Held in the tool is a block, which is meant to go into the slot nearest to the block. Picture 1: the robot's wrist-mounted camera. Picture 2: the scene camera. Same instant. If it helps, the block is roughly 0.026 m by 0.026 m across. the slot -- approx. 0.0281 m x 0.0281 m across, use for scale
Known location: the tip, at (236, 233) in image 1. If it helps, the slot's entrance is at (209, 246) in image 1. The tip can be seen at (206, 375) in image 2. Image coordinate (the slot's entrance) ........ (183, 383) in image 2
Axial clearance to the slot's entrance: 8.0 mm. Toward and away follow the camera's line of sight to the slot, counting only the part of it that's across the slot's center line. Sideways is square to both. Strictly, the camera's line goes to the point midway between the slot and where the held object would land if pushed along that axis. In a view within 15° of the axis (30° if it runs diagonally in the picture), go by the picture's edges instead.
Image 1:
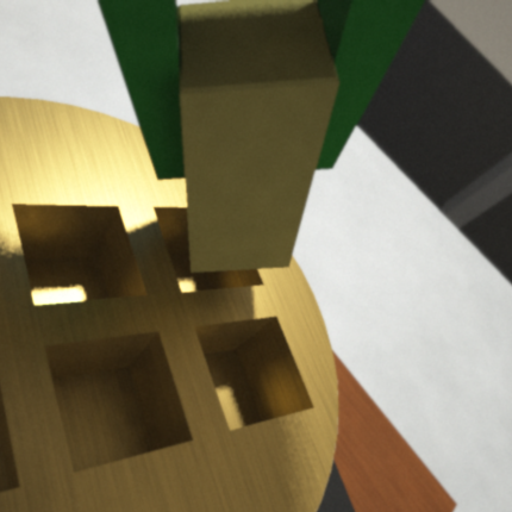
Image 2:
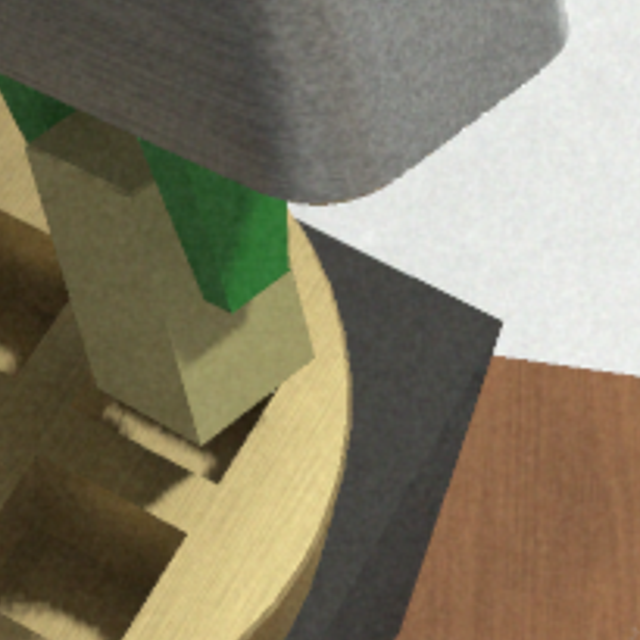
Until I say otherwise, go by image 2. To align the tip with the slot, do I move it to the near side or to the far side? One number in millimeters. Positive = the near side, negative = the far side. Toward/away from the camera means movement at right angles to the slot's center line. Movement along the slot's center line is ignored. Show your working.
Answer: Image 2: tip at (206, 375), slot at (183, 383)
Image 1: tip at (236, 233), slot at (209, 246)
Let g be the gap along the axis, d the offset away from image 2's camera, and s the offset to the right in image 2
s ≈ 3.5 mm
In image 2 it looks 1.9 mm out along the axis: 0.52 g + 0.85 d - 0.01 s = 1.9
In image 1 it looks 7.4 mm out along the axis: 0.72 g + 0.25 d + 0.64 s = 7.4
Solving: g = 8.1 mm, d = -2.7 mm
So: -2.7

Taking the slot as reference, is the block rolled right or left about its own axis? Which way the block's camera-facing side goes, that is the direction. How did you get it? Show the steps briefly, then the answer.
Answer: Across its tip, its midline runs from (151, 416) to (259, 334)
Matched to the slot, that would run from (169, 423) to (241, 328)
So it's rolled about 18° left
So: Left

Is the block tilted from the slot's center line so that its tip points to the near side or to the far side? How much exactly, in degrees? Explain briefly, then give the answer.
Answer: Tip at (206, 375)
30 mm back along its center line: (166, 232)
If it were straight, that would be at (224, 276)
The difference has a component of 44.5 px to the far side
At about 5.26 px/mm, that's 44.5 / 5.26 = 8.5 mm
Its top leans asin(8.5 / 30) = 16° that way, so its tip points to the near side
So: Near side, 16°

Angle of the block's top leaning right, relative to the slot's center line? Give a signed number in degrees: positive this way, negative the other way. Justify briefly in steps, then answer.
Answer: Tip at (206, 375)
30 mm back along its center line: (166, 232)
If it were straight, that would be at (224, 276)
The difference has a component of 65.8 px left
At about 6.34 px/mm, that's 65.8 / 6.34 = 10.4 mm
Its top leans asin(10.4 / 30) = 20° that way, so its tip points right
So: -20

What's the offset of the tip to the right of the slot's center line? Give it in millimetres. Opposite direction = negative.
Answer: 3.5

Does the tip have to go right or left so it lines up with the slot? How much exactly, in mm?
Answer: Left, 3.5 mm
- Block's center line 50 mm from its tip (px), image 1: (251, 43)
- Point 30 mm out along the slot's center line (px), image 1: (266, 170)
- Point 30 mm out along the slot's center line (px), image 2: (200, 286)
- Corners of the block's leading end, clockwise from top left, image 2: (102, 389), (209, 309), (311, 361), (201, 445)
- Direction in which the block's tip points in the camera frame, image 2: [0.25, 0.81, 0.52]
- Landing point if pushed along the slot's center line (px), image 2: (201, 400)
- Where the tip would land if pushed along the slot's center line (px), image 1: (222, 249)
